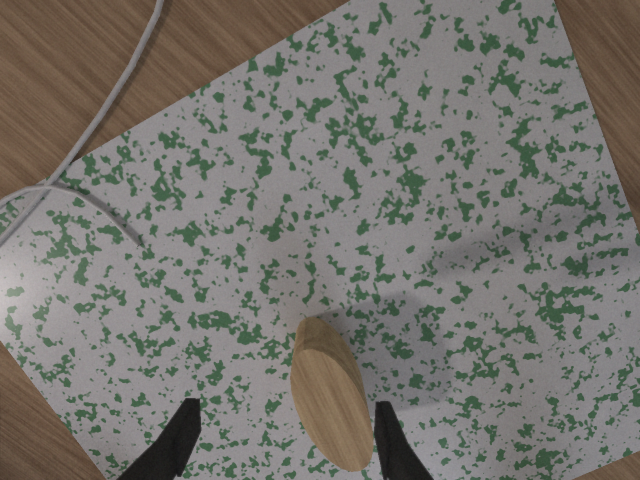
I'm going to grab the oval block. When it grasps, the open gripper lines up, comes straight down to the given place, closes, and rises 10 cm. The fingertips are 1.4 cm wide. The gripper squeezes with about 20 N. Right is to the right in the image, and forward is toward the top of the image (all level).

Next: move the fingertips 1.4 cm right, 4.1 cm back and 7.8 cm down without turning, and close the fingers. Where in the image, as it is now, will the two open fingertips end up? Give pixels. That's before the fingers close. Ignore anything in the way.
(266, 390) and (375, 391)

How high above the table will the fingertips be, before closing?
0.9 cm

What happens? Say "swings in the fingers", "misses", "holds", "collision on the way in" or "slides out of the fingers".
holds

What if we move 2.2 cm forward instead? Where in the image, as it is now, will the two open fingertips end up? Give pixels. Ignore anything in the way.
(197, 361) and (376, 365)

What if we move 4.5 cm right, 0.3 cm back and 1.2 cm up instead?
(316, 444) and (504, 447)

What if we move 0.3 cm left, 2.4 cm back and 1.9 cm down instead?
(209, 434) and (359, 437)

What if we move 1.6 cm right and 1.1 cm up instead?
(235, 433) and (422, 436)

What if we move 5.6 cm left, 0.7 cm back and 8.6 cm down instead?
(154, 332) and (264, 334)
